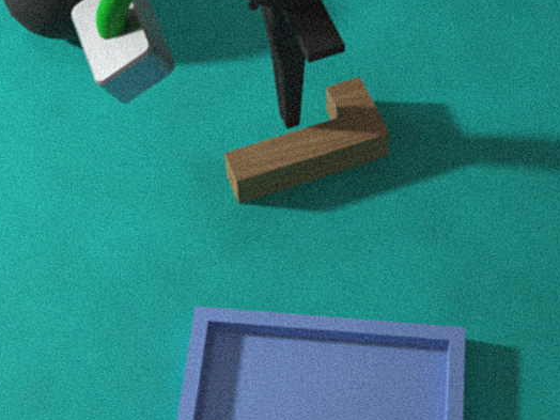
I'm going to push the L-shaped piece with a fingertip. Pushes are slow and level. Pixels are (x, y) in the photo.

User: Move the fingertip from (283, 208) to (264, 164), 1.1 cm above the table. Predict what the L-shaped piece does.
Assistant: It slides, and turns clockwise by about 20° (seen from above).
